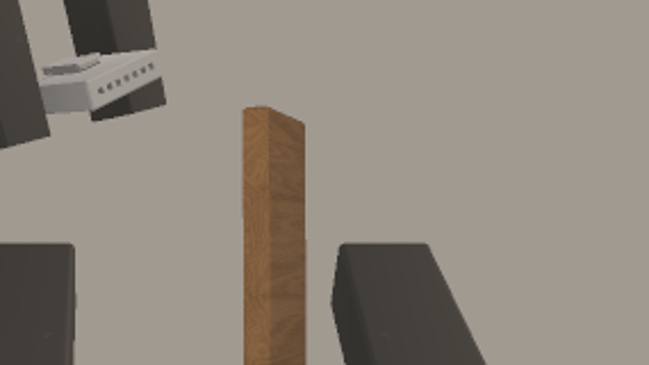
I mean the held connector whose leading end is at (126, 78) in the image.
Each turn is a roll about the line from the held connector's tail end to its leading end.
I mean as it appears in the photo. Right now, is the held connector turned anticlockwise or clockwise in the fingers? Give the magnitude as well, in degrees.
anticlockwise, 9°

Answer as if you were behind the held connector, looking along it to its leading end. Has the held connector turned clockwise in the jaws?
yes
